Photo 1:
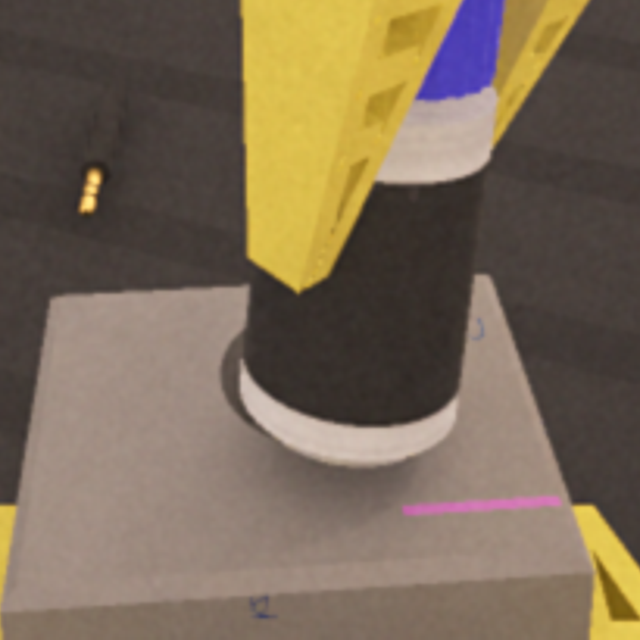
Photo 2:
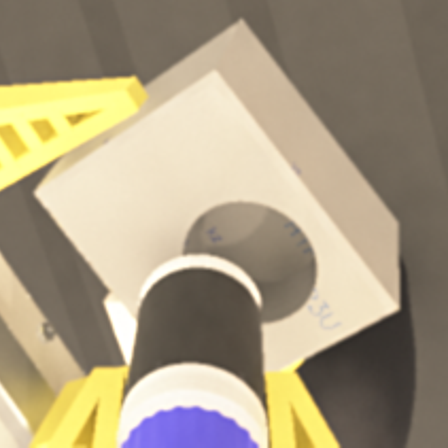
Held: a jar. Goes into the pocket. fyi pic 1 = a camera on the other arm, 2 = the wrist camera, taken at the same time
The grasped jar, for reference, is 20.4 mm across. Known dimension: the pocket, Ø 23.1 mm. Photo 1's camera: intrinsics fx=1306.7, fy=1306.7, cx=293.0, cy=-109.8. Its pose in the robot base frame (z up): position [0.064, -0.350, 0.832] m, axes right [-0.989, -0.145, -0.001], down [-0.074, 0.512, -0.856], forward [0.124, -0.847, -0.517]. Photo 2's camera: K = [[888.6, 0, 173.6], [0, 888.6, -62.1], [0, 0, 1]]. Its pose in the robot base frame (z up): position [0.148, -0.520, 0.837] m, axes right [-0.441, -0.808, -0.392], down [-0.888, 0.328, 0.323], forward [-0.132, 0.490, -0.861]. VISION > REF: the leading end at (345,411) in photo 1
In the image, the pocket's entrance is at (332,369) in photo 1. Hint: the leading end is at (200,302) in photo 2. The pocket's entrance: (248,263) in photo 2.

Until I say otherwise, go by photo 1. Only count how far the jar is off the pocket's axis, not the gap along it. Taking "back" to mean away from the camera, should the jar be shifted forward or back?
back

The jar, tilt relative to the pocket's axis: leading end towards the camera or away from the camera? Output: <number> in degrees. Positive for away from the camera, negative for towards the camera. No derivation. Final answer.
-8

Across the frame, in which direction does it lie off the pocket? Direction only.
right

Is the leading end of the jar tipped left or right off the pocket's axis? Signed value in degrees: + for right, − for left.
-6

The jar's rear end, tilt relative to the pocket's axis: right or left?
Right
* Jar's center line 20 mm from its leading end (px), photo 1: (368,215)
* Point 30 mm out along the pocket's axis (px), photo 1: (332,108)
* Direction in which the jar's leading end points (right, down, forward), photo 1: [-0.09, 0.98, 0.19]
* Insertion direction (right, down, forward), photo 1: [0.01, 0.95, 0.32]
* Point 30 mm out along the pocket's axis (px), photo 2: (215,386)
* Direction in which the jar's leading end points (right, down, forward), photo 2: [0.07, -0.23, 0.97]
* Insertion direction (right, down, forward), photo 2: [0.23, -0.21, 0.95]
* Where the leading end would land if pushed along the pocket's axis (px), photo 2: (204,291)
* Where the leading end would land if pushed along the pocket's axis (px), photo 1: (345,439)
